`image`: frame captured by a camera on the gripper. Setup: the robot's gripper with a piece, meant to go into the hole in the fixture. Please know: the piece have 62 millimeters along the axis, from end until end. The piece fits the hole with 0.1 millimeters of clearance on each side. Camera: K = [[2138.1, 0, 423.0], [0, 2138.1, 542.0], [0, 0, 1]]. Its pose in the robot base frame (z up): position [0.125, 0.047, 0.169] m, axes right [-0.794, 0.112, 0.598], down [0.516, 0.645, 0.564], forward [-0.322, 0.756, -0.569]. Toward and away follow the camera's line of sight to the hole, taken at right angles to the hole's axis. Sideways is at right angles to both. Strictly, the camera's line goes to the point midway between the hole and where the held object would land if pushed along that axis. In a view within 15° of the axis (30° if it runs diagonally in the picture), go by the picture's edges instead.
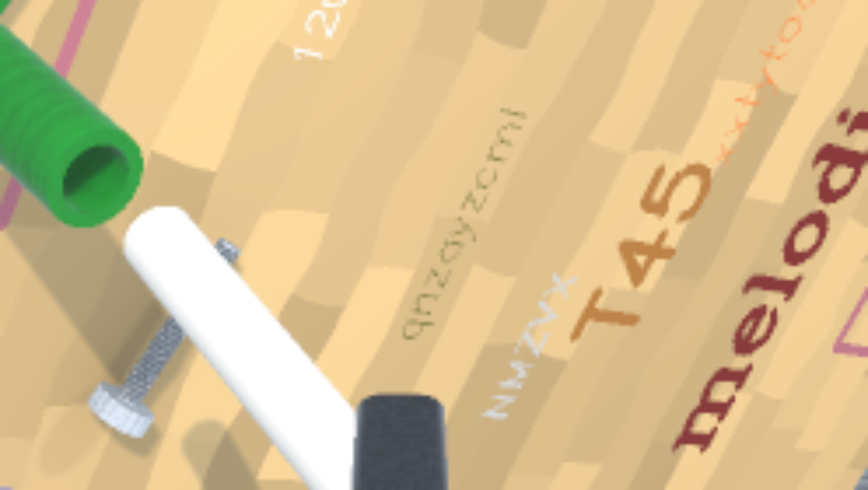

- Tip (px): (156, 236)
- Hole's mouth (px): (95, 179)
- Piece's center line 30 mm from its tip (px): (341, 461)
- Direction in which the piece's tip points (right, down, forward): [-0.51, -0.61, 0.61]
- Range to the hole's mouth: 17.7 cm
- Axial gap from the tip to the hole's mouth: 9.4 mm
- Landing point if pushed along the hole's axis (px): (94, 180)
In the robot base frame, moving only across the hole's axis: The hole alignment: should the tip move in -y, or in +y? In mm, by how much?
-y, 0.1 mm
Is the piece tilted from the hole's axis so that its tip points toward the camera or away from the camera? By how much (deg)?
Away, 3.5°
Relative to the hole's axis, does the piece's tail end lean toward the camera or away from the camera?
Toward
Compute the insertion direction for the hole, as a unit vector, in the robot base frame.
[0.00, 0.00, -1.00]
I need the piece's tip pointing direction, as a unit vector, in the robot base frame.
[-0.11, 0.02, -0.99]
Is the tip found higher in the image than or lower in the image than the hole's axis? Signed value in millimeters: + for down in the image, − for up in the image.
0.1
